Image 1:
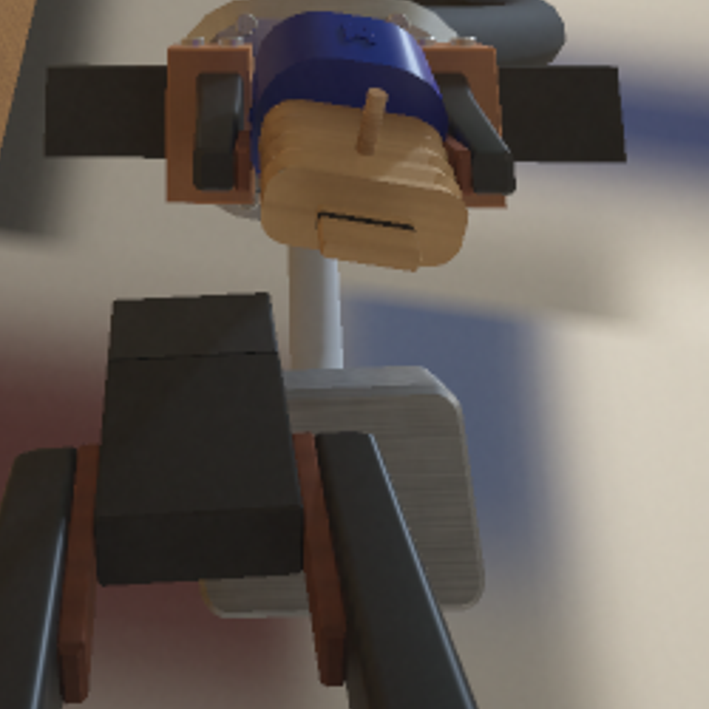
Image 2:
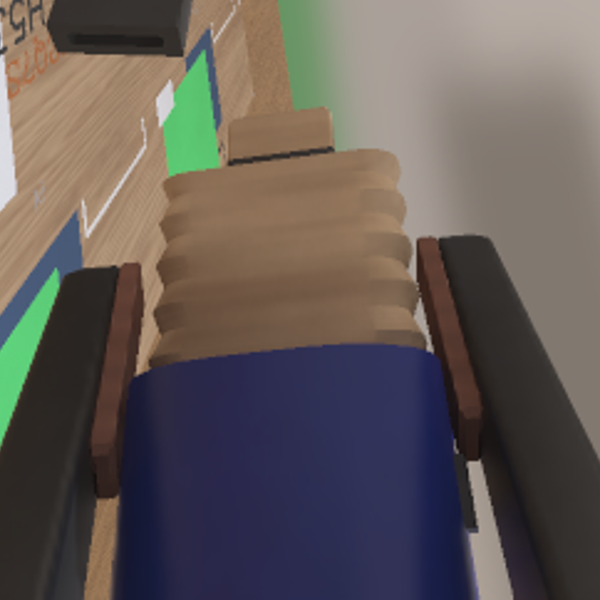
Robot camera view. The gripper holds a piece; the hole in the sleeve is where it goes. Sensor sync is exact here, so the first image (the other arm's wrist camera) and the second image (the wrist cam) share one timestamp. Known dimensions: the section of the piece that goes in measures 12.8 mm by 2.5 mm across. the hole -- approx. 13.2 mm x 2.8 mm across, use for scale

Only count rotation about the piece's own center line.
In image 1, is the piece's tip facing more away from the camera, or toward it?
toward
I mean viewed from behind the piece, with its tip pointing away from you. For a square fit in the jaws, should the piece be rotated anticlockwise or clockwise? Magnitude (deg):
clockwise, 10.5°
